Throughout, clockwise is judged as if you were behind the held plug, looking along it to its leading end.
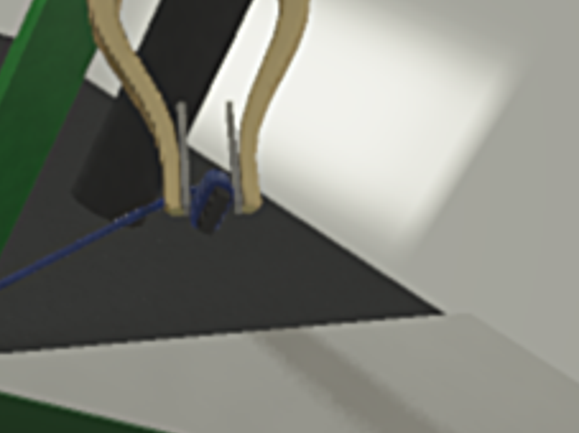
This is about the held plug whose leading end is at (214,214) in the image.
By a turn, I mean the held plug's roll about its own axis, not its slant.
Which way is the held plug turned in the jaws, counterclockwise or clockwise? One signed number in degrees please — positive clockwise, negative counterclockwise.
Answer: -30
